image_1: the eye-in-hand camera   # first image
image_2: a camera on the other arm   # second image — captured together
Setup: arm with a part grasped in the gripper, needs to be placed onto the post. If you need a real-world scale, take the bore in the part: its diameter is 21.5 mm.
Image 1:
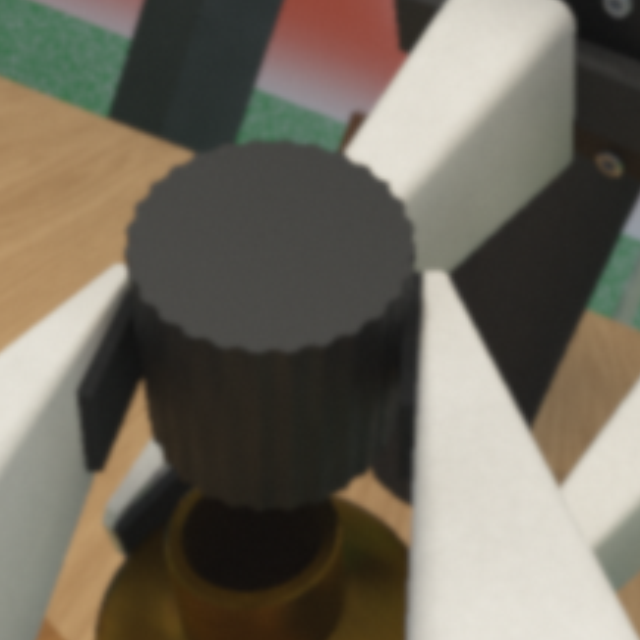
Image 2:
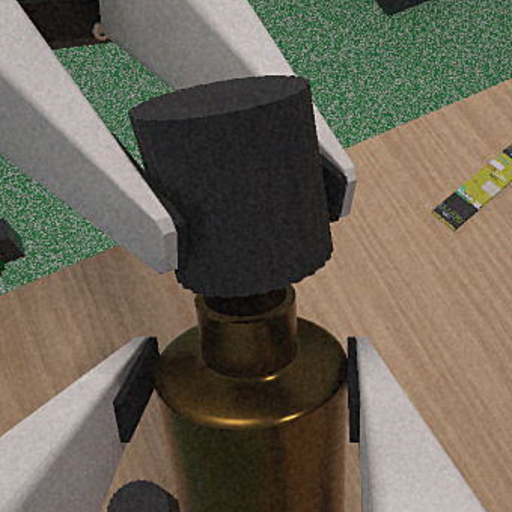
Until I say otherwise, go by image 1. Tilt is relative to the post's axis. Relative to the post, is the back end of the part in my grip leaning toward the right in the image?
Yes

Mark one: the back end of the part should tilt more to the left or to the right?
left

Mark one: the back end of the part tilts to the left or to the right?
right

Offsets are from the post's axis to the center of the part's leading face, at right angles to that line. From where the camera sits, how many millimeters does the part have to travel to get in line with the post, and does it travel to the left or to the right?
4 mm, to the left

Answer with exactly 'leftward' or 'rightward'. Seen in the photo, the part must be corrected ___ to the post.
leftward

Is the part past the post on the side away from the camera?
Yes

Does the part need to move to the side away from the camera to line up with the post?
No

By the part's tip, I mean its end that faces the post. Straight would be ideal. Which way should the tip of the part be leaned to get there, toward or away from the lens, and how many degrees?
Toward the lens, 8°

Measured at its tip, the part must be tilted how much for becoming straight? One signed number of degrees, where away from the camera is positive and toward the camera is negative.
-8°

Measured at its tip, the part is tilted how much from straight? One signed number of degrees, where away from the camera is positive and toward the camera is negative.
+8°
